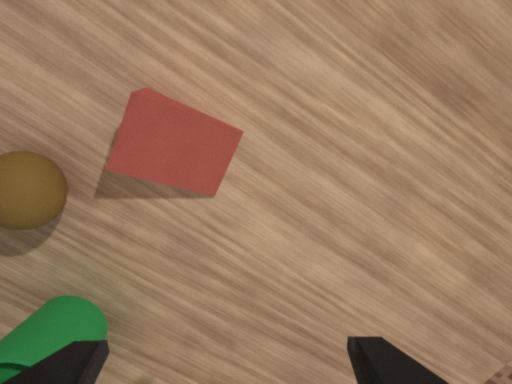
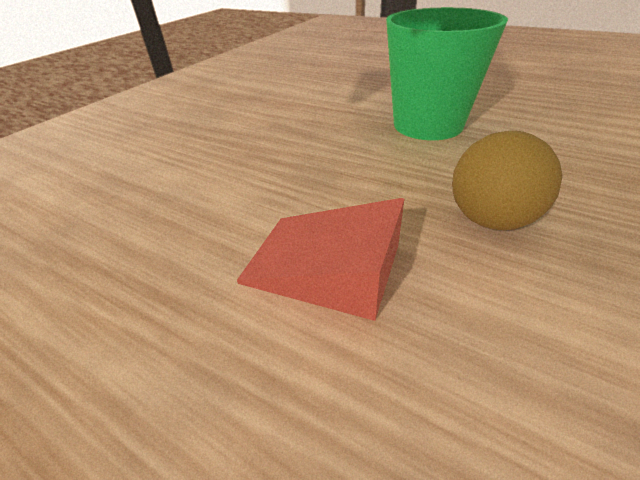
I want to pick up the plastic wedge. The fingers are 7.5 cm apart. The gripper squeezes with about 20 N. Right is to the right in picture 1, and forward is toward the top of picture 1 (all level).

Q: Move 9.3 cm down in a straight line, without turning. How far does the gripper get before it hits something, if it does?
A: All the way
